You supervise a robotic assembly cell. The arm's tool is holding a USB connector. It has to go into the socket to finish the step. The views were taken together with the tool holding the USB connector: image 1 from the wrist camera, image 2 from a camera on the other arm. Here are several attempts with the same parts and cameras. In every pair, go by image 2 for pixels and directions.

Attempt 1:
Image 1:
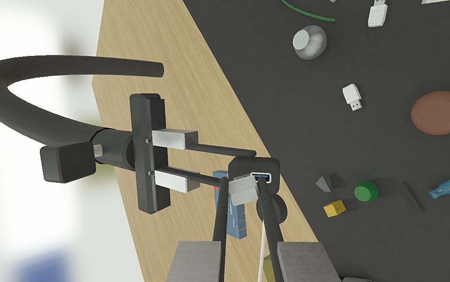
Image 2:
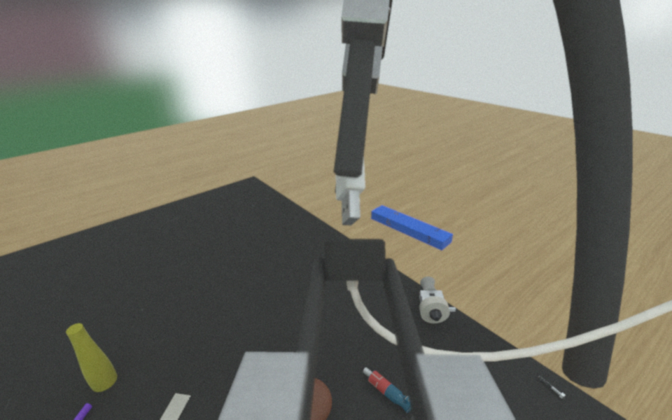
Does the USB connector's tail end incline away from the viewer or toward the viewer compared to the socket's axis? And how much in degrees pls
12 degrees away
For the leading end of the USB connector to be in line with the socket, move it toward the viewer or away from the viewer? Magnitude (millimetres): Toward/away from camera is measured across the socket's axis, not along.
12 mm away
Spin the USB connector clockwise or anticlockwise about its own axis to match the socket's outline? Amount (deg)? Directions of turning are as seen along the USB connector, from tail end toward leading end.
16 degrees clockwise

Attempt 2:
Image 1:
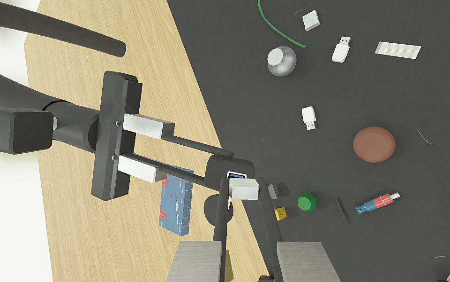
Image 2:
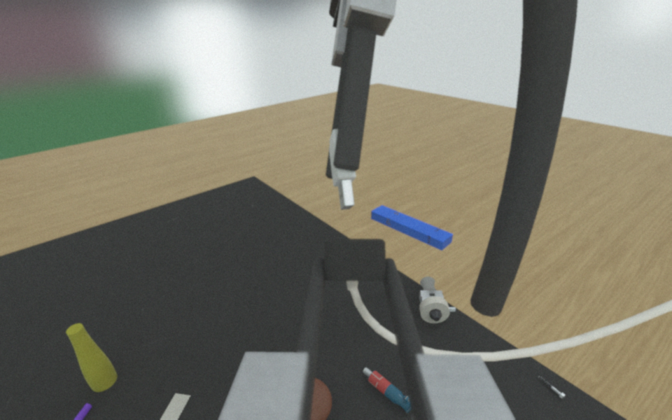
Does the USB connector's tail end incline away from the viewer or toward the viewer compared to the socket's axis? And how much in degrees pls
1 degree away
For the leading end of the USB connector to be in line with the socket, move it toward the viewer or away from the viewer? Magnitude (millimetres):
3 mm toward
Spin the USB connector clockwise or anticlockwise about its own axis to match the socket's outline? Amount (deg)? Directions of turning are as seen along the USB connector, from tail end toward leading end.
9 degrees clockwise

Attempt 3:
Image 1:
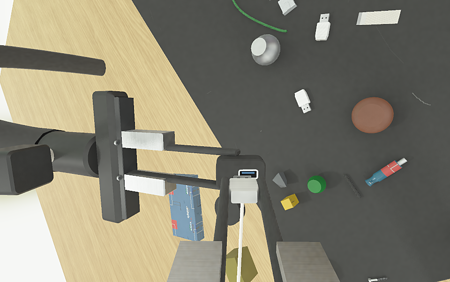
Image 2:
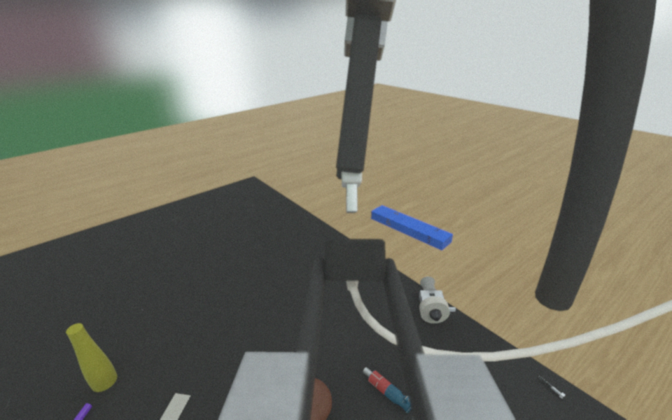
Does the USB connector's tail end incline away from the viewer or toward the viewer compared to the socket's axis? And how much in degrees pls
3 degrees toward
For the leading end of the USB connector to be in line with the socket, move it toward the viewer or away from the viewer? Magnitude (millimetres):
5 mm away
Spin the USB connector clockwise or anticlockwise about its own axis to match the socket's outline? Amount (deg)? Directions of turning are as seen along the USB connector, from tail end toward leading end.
1 degree clockwise

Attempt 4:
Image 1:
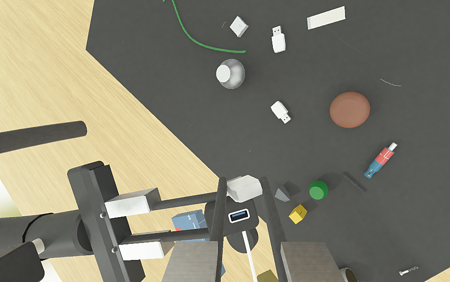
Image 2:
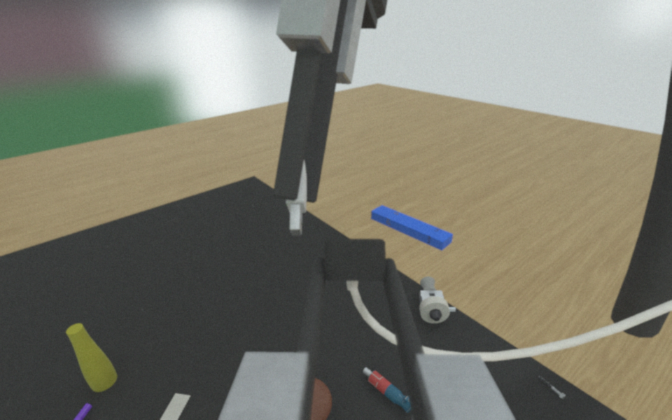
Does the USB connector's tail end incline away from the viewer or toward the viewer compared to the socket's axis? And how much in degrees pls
11 degrees away
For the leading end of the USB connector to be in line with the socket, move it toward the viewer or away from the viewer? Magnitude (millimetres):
4 mm toward
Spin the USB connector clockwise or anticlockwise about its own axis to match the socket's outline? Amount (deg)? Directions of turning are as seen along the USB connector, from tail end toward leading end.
2 degrees clockwise
